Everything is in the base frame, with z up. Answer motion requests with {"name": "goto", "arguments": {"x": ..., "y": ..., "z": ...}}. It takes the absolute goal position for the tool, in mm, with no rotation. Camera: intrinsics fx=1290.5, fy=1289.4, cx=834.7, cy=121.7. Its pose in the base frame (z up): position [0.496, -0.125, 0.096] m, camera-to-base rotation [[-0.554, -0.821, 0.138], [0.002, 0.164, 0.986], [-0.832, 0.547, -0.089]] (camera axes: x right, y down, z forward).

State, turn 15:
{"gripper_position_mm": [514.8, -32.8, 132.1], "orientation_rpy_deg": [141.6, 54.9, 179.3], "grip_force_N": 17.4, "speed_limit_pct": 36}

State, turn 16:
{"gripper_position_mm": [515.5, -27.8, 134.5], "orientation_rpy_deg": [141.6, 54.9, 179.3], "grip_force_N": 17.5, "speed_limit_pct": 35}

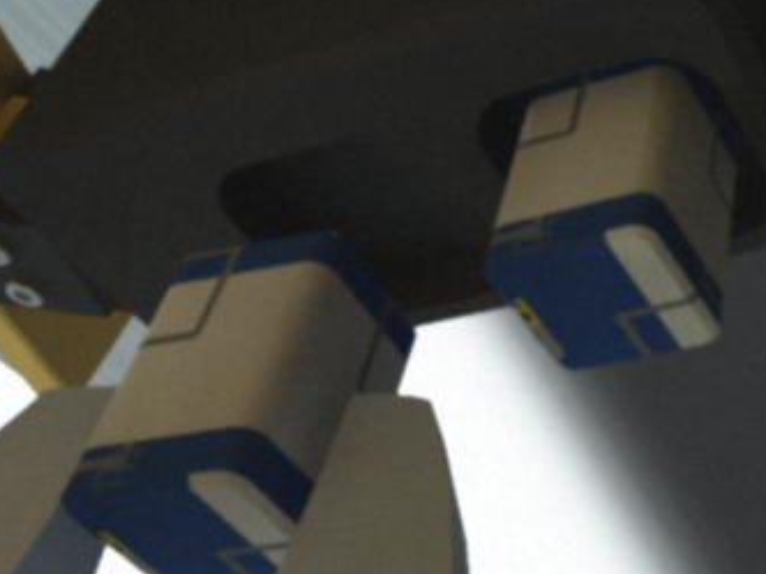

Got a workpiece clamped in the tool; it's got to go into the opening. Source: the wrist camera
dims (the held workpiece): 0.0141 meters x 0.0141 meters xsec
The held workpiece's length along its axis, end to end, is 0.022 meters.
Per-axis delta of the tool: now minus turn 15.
[0.7, 5.0, 2.4]

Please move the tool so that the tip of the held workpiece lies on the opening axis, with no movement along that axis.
{"name": "goto", "arguments": {"x": 512.7, "y": -24.3, "z": 135.2}}
